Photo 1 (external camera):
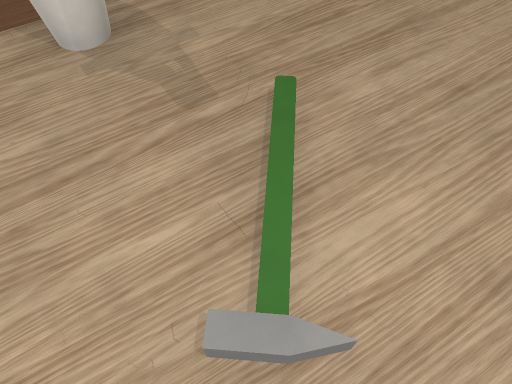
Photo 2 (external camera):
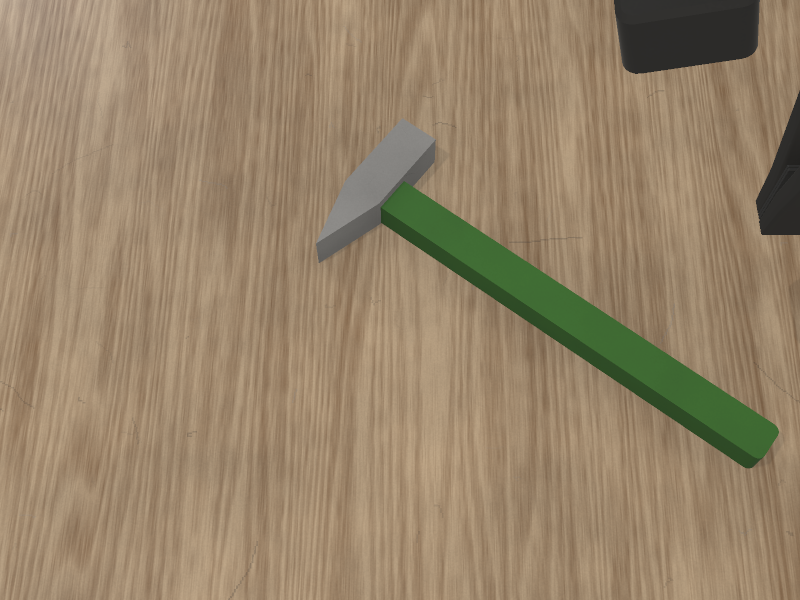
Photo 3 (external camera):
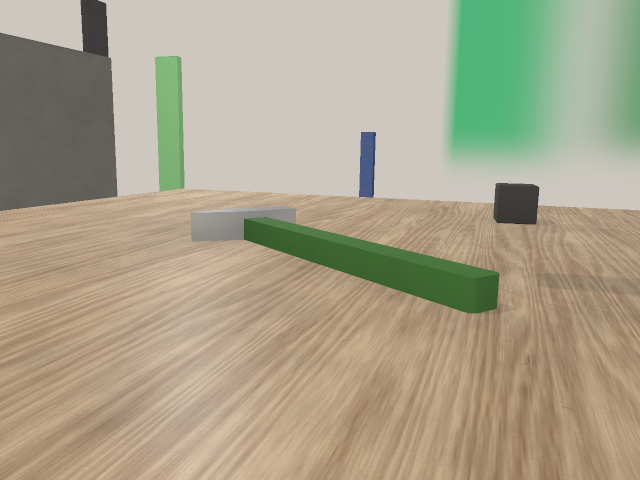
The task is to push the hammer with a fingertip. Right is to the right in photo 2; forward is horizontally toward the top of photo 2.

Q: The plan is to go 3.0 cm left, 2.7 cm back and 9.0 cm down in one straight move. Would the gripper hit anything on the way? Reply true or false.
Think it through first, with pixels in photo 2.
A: Path of the gripper's tip: [790, 216] to [658, 378]
Height above the table: 14.9 cm to 5.9 cm
Nothing is in the way.
Answer: false
